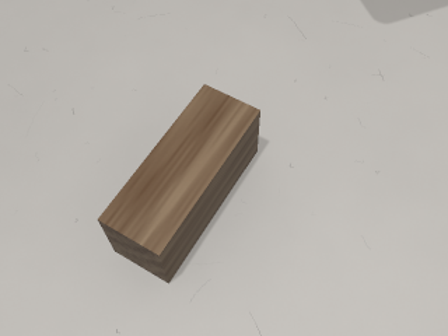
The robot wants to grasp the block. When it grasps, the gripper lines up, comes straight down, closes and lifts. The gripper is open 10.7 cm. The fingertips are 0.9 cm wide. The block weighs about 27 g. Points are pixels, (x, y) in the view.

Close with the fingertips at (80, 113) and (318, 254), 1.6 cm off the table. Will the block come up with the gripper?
Yes
